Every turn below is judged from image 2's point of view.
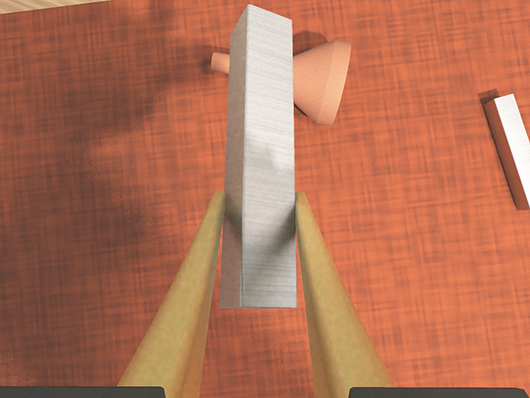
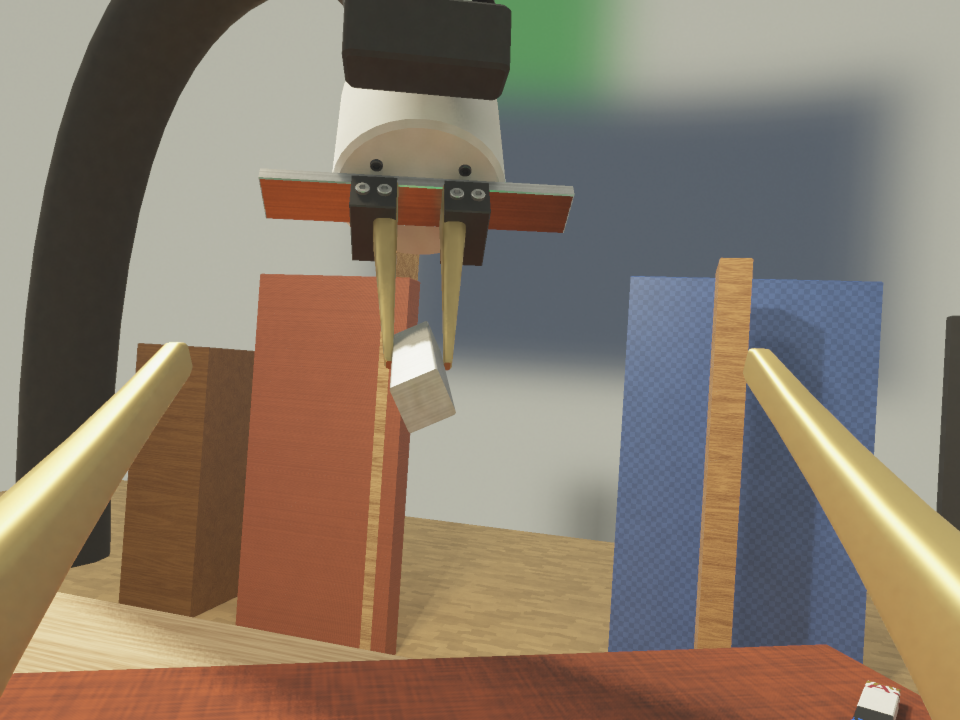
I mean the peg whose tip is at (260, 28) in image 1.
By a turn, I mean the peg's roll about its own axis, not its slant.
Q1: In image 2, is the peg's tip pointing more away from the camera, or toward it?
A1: Toward
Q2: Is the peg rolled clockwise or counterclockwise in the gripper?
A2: Counterclockwise
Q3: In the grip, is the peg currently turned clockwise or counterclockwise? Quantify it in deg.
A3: 25° counterclockwise
